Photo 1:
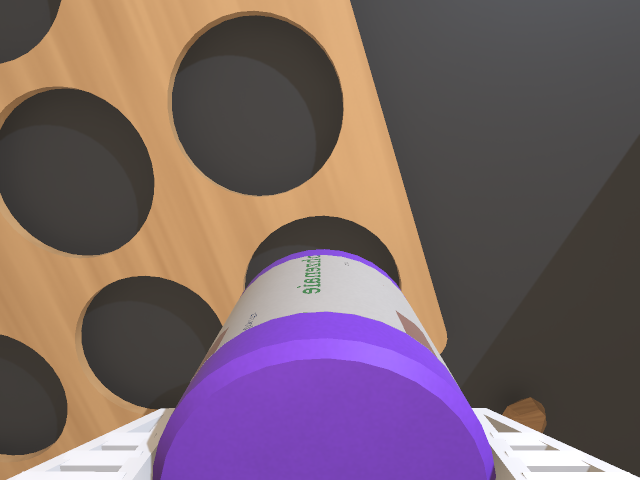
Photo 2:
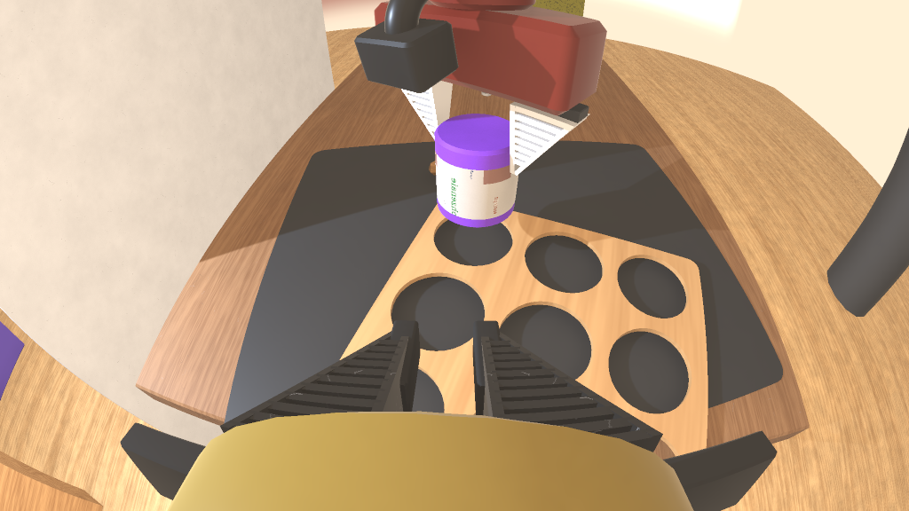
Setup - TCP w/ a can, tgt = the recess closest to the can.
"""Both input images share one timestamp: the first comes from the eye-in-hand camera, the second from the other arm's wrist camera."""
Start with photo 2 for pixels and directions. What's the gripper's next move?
It's lined up and straight, so slide it straight in.
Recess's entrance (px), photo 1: (322, 294)
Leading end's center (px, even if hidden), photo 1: (322, 334)
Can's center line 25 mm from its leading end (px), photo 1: (322, 382)
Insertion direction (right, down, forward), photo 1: [0.01, -0.21, 0.98]
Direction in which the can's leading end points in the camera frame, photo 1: [0.01, -0.21, 0.98]
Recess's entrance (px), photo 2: (473, 236)
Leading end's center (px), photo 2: (475, 203)
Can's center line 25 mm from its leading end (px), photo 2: (477, 174)
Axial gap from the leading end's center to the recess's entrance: 31.0 mm
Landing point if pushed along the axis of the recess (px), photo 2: (474, 235)
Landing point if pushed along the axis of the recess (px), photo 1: (322, 297)
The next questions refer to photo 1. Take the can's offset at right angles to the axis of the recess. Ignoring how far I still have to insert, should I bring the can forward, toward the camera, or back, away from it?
I should bring it forward.
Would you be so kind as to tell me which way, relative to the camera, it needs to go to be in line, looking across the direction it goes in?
Toward the camera
